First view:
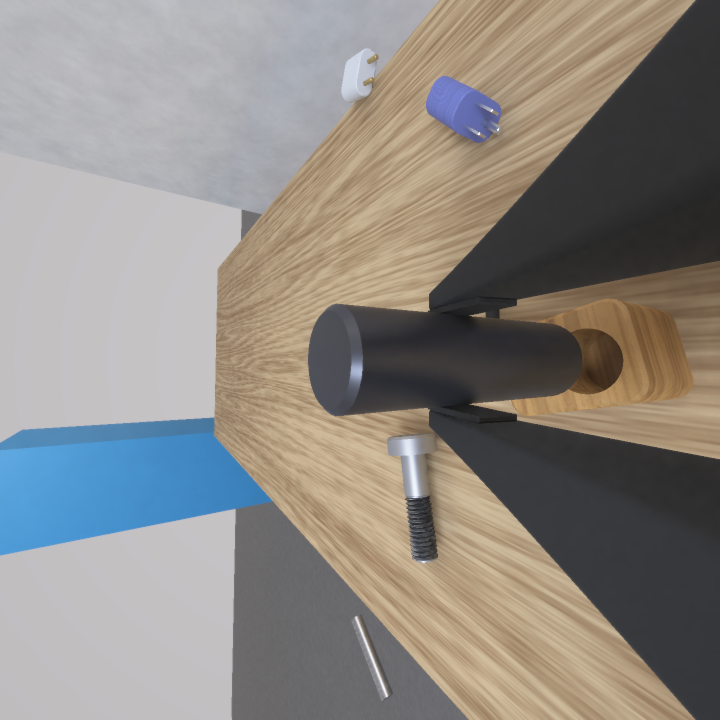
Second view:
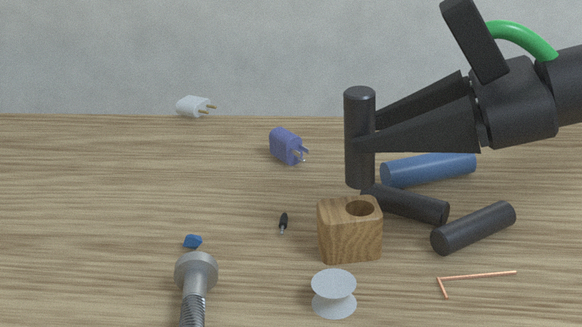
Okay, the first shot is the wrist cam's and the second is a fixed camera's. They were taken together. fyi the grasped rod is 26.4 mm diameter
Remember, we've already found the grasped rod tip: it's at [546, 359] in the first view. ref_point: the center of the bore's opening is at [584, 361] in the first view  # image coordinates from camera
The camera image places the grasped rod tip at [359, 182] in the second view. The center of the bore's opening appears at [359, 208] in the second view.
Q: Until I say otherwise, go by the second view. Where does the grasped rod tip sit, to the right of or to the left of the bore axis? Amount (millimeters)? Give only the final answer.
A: 0.1 mm left

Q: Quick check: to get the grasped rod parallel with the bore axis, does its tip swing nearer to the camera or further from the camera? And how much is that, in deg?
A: 1° nearer

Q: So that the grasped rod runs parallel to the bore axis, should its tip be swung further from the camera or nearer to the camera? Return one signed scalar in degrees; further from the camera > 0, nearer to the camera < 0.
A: -1

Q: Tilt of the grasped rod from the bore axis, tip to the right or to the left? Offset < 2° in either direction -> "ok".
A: ok

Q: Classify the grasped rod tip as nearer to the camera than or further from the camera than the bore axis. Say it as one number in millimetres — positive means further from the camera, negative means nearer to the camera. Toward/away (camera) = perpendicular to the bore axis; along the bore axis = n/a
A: 0.0
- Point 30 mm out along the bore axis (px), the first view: [542, 359]
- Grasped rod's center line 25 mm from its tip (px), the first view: [501, 359]
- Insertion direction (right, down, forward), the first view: [0.85, 0.02, 0.53]
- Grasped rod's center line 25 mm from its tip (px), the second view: [359, 158]
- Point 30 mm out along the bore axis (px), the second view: [360, 179]
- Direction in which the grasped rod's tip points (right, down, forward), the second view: [0.06, 0.86, 0.51]
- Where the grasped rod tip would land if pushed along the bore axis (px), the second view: [359, 208]
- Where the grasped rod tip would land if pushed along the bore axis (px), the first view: [584, 361]
